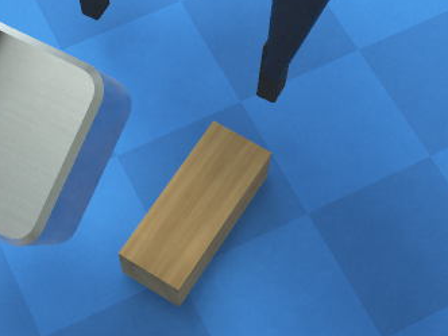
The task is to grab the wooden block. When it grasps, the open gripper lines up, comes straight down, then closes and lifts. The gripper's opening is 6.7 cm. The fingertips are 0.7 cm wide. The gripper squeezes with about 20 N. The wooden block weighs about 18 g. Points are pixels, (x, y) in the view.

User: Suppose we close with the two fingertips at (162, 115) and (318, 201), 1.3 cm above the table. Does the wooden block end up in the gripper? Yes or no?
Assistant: Yes
